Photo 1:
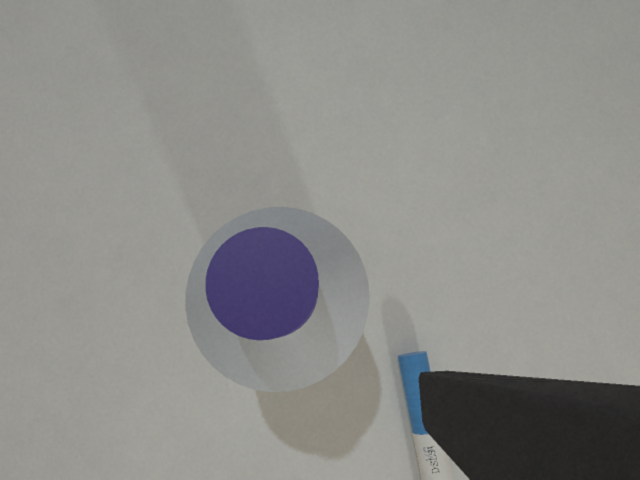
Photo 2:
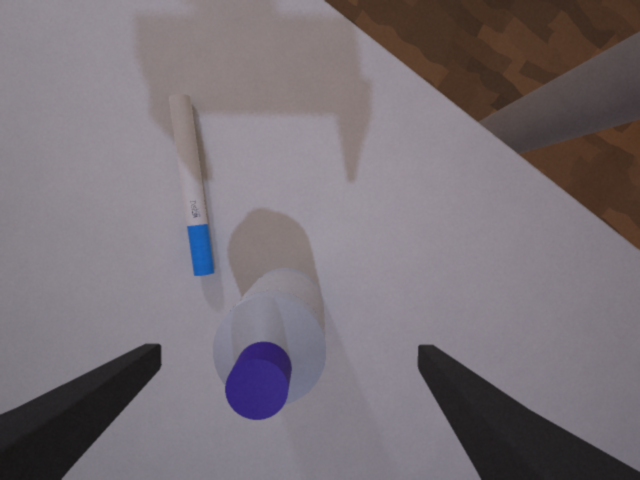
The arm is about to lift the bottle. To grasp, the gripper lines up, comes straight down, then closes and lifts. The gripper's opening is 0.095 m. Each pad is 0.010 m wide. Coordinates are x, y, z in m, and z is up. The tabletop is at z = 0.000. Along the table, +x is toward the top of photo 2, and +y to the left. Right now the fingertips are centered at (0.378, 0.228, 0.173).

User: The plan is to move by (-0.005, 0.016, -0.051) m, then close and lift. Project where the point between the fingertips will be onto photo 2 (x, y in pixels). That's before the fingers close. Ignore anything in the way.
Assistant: (265, 327)

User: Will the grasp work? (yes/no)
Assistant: no

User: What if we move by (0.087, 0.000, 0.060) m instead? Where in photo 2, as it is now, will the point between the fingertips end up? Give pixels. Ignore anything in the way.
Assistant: (264, 36)

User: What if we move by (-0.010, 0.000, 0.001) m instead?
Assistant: (289, 383)

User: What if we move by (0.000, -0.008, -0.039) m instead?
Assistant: (313, 324)

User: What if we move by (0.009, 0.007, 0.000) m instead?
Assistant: (272, 331)

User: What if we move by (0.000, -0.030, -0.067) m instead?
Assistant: (353, 308)

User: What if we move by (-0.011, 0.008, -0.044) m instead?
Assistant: (279, 343)

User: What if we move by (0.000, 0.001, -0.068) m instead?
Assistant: (297, 308)

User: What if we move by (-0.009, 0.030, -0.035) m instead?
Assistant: (231, 346)
